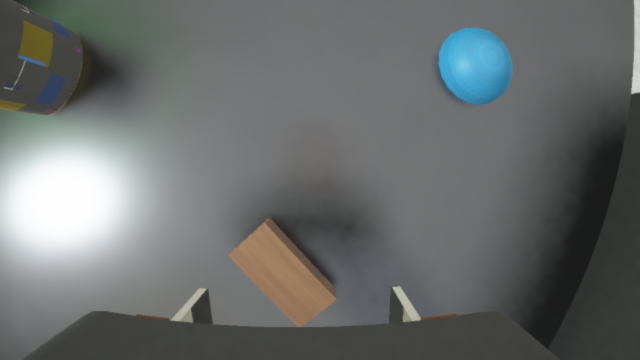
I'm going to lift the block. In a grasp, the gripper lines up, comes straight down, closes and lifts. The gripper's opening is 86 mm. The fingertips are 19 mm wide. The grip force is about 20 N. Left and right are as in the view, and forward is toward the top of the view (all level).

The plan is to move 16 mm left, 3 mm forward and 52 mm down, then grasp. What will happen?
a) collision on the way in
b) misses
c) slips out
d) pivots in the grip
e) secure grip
e

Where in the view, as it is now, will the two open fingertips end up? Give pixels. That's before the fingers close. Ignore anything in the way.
[211, 265] and [347, 265]

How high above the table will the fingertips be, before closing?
12 mm

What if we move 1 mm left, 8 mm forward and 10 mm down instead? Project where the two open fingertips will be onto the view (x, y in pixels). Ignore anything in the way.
[212, 284] and [384, 283]

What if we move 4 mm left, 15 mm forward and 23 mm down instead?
[214, 262] and [375, 261]

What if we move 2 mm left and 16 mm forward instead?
[203, 275] and [387, 274]

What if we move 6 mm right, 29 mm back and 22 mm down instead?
[237, 335] and [388, 332]

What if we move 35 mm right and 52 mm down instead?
[291, 273] and [426, 267]

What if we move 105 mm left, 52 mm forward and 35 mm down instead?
[79, 191] and [191, 190]

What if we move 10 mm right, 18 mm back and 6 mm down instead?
[236, 333] and [404, 329]
